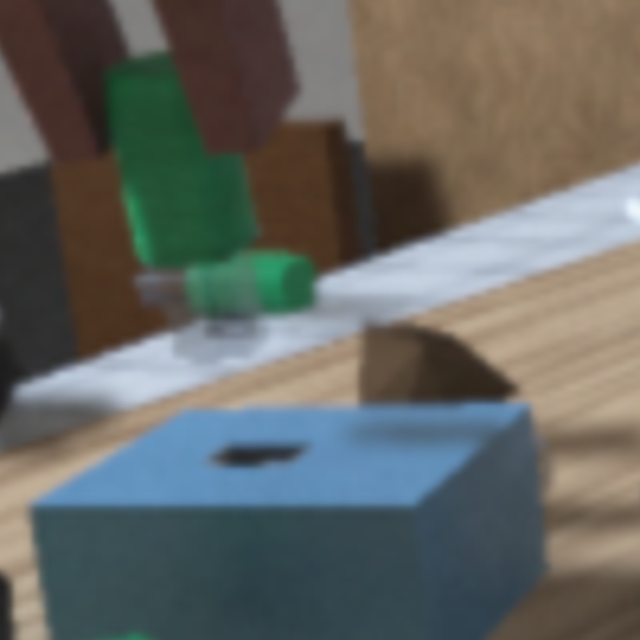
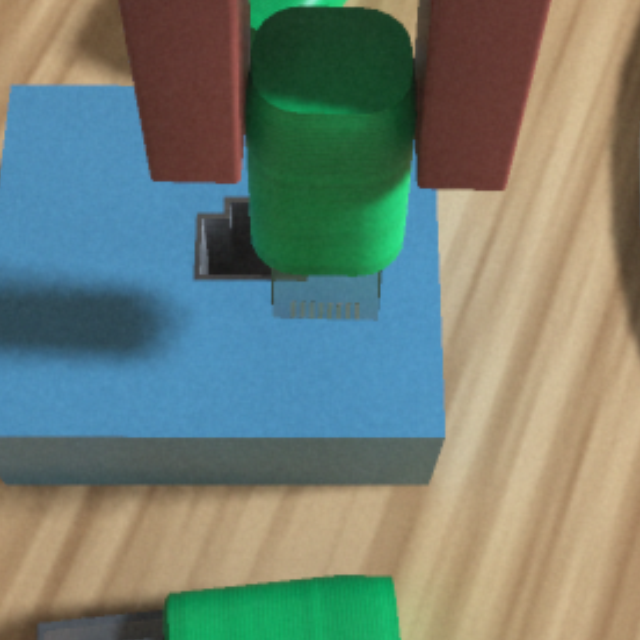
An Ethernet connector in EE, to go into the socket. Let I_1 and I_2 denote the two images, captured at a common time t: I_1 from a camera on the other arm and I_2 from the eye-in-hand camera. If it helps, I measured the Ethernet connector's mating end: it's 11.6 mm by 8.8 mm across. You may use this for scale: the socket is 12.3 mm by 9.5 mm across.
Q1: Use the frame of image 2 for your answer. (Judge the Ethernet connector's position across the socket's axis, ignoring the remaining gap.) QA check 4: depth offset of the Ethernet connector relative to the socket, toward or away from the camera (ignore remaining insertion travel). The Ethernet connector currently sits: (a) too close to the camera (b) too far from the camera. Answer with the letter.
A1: a
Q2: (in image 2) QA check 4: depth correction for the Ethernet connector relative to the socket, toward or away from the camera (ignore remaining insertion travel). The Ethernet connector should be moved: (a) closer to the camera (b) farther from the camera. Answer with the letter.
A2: b
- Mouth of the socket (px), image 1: (258, 453)
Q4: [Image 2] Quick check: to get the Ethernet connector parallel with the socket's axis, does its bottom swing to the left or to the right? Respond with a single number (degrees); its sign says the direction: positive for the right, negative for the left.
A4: 0
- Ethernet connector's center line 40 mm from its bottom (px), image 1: (162, 78)
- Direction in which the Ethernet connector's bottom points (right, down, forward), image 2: [-0.03, 0.62, 0.78]
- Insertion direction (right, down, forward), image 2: [-0.04, 0.48, 0.87]
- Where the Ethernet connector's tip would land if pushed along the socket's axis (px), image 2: (324, 328)
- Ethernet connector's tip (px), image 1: (222, 349)
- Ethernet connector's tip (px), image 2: (325, 293)
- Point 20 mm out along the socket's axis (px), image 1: (240, 311)
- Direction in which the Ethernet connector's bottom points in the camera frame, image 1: [0.15, 0.93, 0.34]
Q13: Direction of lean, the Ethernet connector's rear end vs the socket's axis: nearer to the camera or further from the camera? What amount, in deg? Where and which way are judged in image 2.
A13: Further, 10°
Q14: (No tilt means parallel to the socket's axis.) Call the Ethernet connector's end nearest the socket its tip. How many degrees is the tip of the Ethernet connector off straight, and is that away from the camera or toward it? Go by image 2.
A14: 10°, toward the camera
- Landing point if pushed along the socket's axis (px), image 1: (233, 432)
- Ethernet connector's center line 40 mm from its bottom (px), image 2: (332, 72)
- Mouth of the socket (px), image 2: (251, 246)
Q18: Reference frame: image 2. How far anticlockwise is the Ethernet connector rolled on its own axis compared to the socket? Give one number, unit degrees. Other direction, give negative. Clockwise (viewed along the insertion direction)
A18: -1
